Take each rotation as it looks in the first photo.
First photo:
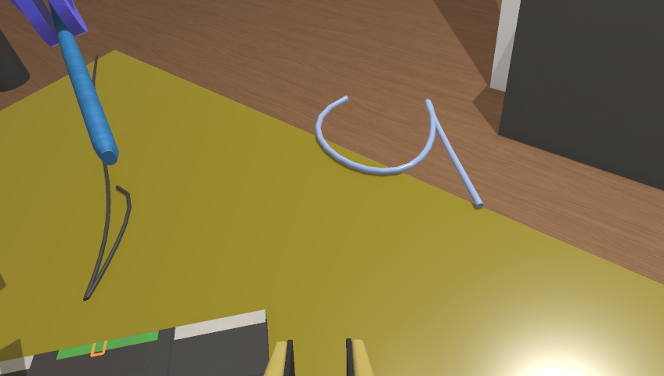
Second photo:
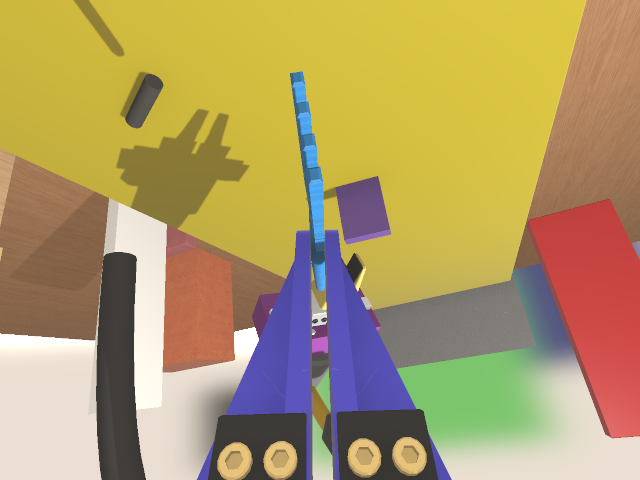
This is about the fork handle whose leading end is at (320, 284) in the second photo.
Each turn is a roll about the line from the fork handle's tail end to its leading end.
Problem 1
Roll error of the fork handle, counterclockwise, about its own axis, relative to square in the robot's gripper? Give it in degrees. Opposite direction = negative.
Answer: -8.1
